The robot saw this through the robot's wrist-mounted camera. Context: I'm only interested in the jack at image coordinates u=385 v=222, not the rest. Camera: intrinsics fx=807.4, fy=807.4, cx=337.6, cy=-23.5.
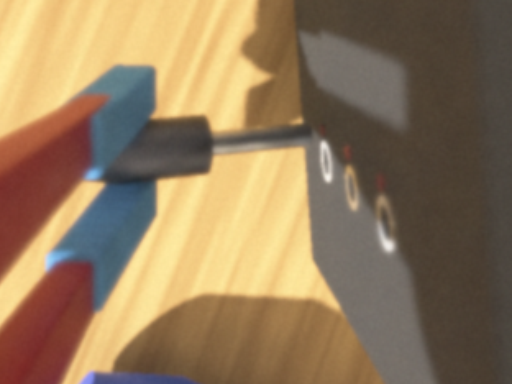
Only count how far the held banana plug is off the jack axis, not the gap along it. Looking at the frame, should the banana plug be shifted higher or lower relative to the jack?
Lower
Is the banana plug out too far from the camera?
Yes
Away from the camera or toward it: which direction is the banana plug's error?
Away from the camera.
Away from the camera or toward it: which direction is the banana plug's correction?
Toward the camera.
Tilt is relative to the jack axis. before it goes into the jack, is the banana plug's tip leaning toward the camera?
no
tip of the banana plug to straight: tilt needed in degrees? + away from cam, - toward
-13°
